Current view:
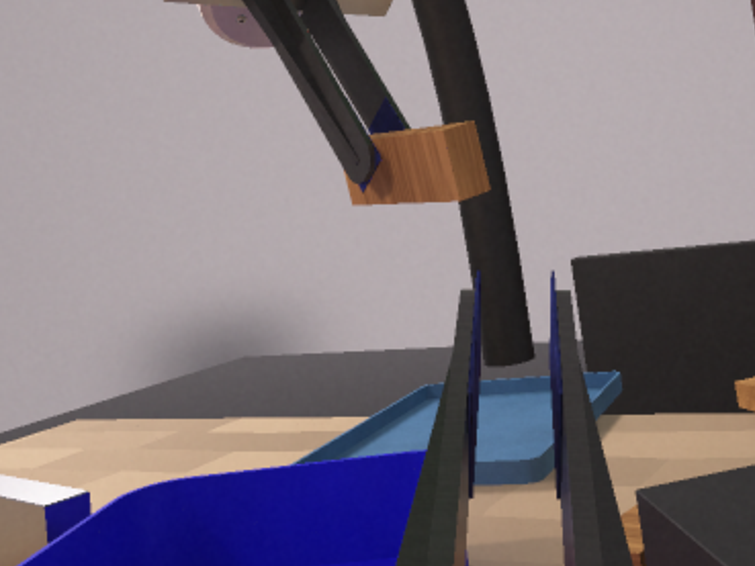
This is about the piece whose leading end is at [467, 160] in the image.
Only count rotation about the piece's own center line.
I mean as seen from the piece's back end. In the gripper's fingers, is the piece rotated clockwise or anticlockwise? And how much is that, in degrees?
13° clockwise

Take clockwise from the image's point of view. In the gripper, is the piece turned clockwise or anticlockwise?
anticlockwise

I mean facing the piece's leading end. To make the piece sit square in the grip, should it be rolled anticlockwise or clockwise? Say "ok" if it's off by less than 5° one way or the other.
clockwise
